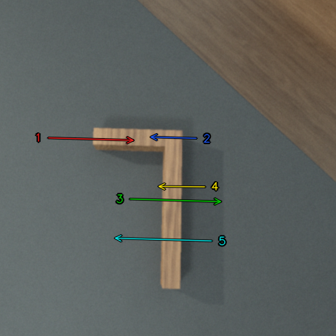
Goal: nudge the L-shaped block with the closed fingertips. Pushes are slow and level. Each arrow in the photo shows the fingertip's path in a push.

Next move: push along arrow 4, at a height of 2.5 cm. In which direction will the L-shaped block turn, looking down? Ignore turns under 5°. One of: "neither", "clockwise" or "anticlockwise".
neither
